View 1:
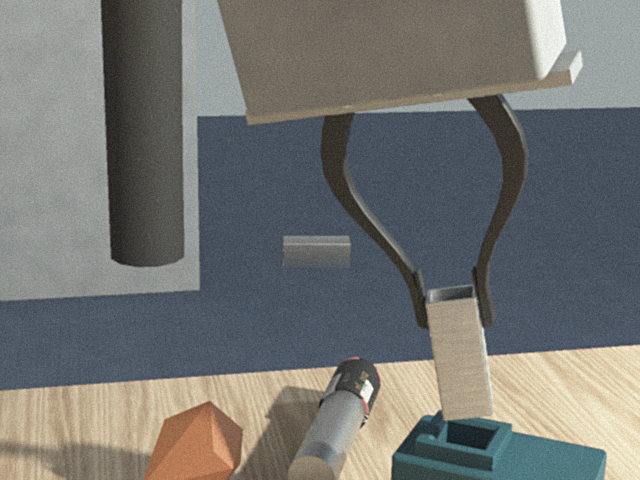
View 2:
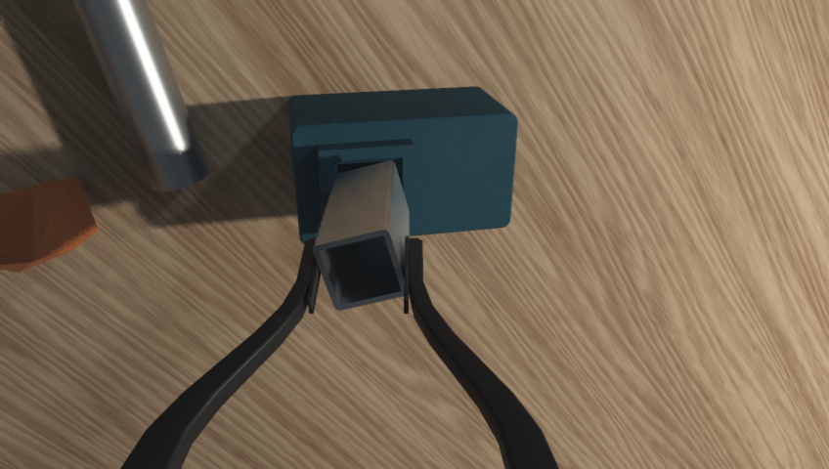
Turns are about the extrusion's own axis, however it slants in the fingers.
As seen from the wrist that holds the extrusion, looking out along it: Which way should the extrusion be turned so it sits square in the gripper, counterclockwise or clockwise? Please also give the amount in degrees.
clockwise, 14.8°
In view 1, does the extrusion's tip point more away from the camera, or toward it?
away
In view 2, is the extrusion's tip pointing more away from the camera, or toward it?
away
